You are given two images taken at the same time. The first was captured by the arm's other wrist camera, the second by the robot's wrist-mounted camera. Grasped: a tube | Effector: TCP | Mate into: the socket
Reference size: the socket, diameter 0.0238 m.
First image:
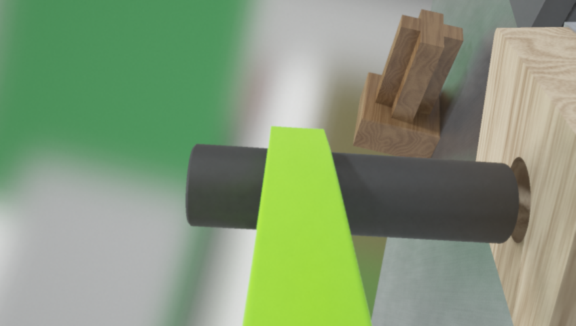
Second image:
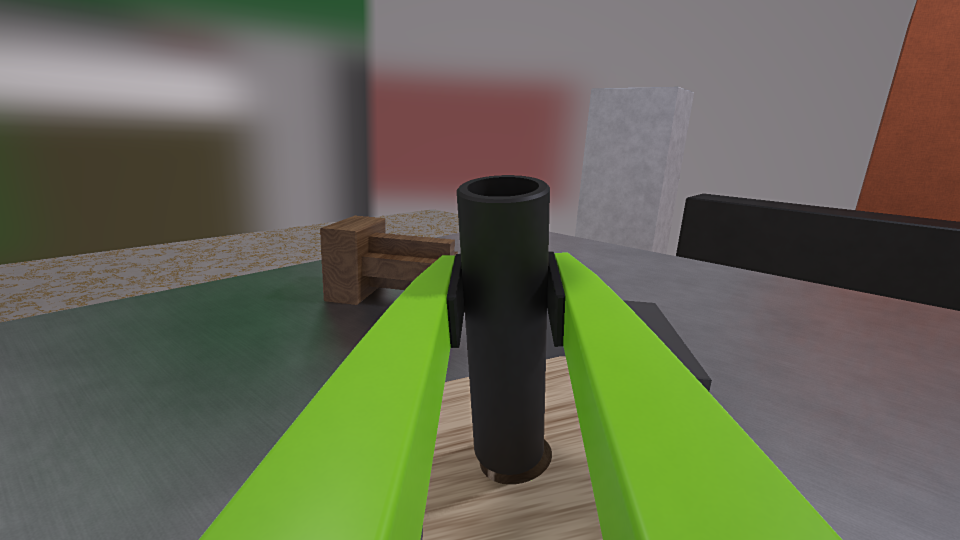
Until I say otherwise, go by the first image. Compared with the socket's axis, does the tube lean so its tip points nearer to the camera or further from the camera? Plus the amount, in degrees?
further, 11°
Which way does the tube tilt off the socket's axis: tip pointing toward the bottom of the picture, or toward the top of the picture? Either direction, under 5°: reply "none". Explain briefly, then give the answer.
Tip at [499, 203]
50 mm back along its center line: [321, 192]
If it were straight, that would be at [320, 196]
The difference has a component of 4.0 px toward the top of the picture
At about 3.51 px/mm, that's 4.0 / 3.51 = 1.1 mm
Its tail end leans asin(1.1 / 50) = 1° that way, so its tip points toward the bottom of the picture
Answer: none
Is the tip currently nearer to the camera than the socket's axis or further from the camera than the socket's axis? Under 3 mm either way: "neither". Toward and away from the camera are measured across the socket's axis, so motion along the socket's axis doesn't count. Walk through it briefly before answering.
The first image: tip at [499, 203], socket at [517, 199]
The second image: tip at [508, 445], socket at [515, 456]
Let g be the gap along the axis, d the offset away from the first image's camera, and s the offset downward in the first image
s ≈ 1.1 mm
In the first image it looks 4.6 mm out along the axis: 0.97 g + 0.26 d = 4.6
In the second image it looks -1.5 mm across the axis (right is positive): -0.59 d - 0.81 s = -1.5
Solving: g = 4.5 mm, d = 1.0 mm
Answer: neither
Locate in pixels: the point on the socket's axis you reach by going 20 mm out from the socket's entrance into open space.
[442, 197]
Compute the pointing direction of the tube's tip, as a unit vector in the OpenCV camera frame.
[1.00, 0.06, 0.04]
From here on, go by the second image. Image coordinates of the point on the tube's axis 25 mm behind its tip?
[507, 384]
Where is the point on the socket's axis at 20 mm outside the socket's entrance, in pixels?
[505, 404]
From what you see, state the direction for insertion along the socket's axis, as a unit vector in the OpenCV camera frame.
[0.19, 0.93, 0.30]
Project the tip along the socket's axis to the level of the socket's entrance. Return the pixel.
[511, 456]
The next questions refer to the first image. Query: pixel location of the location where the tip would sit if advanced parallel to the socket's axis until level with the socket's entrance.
[516, 203]
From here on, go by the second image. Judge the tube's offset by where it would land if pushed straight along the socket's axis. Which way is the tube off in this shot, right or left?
It's off to the left.
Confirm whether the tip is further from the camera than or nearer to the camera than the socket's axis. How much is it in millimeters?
further, 0.2 mm
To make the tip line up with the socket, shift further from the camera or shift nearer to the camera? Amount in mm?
nearer, 0.2 mm
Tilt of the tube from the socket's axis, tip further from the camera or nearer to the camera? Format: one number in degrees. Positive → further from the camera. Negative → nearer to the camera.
8
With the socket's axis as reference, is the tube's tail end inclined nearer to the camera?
yes
